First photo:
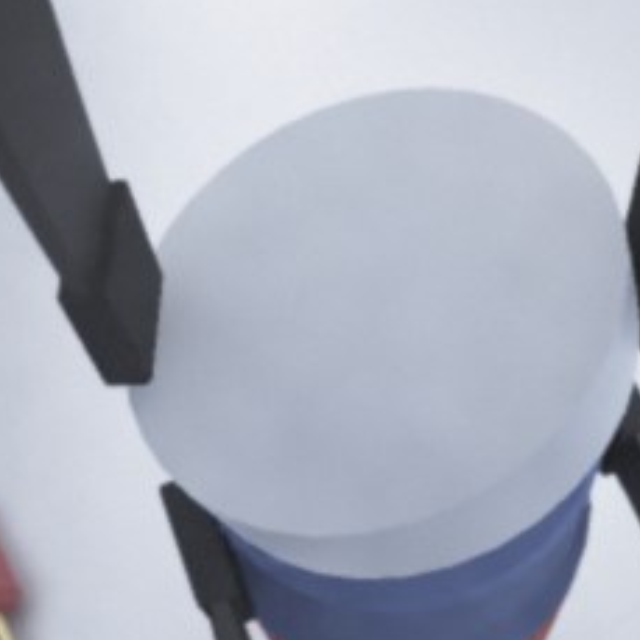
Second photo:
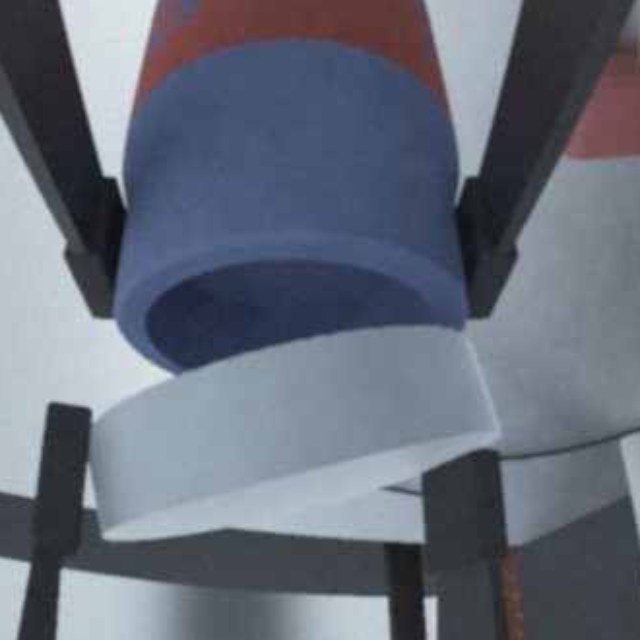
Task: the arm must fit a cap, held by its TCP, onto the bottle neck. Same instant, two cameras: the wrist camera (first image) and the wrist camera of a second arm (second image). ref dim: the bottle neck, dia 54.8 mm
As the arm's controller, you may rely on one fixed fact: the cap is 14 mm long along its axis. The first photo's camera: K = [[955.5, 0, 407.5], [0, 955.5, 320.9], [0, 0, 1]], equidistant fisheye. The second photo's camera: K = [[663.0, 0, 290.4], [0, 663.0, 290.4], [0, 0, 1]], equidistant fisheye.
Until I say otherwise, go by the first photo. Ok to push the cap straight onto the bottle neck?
No. Swing the cap's back end 16° to the right, pivoting on its leading end. Move the cap 3 mm nearer to the camera. Then push it straight on.
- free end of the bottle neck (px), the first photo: (396, 407)
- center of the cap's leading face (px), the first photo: (395, 344)
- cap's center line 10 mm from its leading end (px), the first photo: (369, 300)
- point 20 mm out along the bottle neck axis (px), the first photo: (391, 324)
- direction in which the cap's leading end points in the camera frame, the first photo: [0.29, 0.52, 0.80]
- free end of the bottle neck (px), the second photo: (290, 337)
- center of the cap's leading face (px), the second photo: (281, 406)
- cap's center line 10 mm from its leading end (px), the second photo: (297, 469)
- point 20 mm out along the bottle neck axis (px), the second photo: (290, 463)
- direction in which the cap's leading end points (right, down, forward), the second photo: [-0.25, -0.89, 0.38]
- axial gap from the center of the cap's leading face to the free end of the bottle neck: 10 mm
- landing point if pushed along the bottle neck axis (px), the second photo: (281, 345)
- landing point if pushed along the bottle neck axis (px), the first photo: (398, 385)
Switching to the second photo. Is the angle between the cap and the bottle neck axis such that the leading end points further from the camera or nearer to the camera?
nearer
